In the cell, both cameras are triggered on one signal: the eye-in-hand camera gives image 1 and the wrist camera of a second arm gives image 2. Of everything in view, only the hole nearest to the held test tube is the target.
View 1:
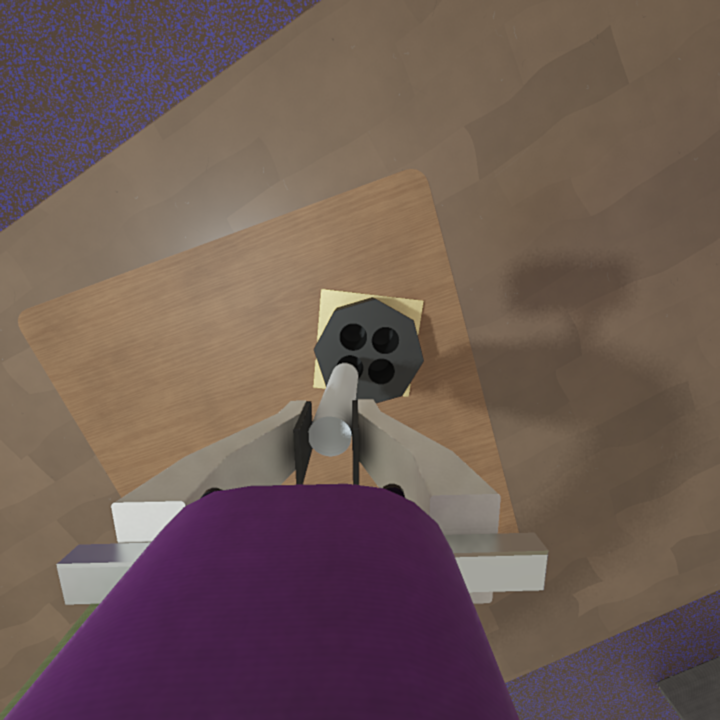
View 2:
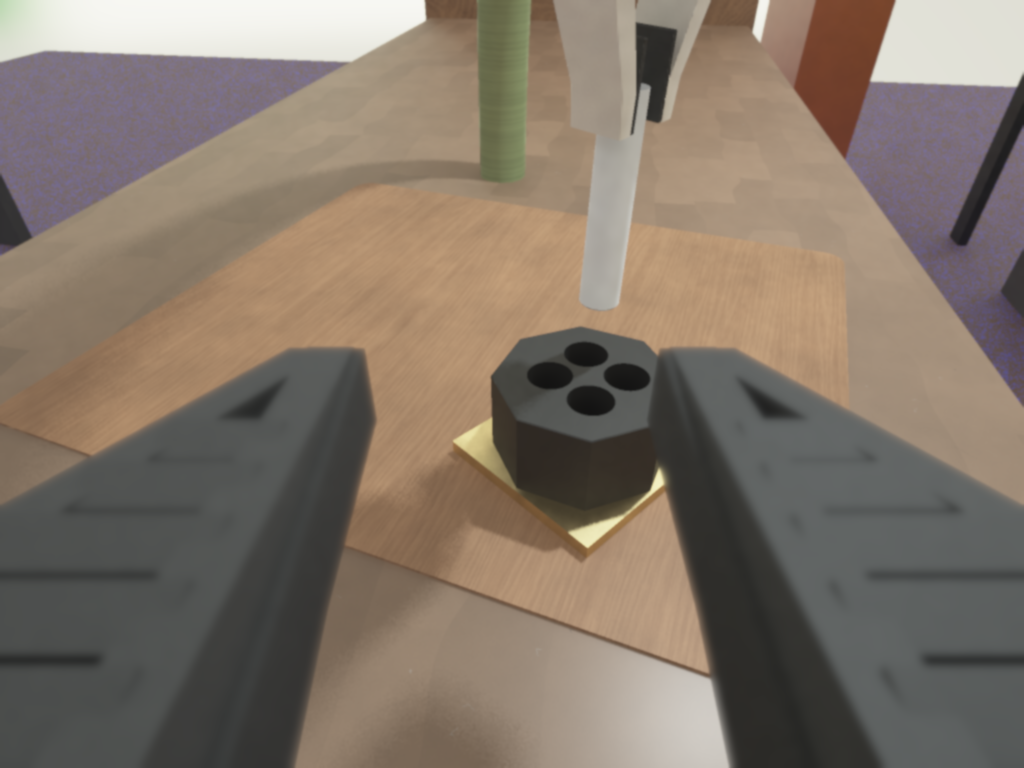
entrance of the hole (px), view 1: [349, 368]
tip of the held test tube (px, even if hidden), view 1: [345, 375]
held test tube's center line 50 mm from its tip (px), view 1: [338, 401]
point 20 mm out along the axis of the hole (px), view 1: [349, 375]
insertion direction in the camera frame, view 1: [-0.02, -0.23, 0.97]
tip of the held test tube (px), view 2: [598, 302]
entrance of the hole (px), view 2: [586, 354]
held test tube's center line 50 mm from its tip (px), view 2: [612, 194]
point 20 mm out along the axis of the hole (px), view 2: [589, 318]
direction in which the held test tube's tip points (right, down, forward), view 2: [-0.03, 0.81, 0.59]
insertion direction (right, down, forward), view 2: [0.00, 0.79, 0.61]
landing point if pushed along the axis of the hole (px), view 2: [593, 353]
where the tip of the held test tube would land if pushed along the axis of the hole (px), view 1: [345, 365]
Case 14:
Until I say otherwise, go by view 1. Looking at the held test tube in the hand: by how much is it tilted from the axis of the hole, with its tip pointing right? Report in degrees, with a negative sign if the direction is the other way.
3
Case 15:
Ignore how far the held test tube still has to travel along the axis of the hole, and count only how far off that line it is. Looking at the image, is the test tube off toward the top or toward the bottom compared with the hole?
It's off toward the top of the image.
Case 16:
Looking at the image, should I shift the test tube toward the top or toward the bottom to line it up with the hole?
Shift it toward the bottom of the image.
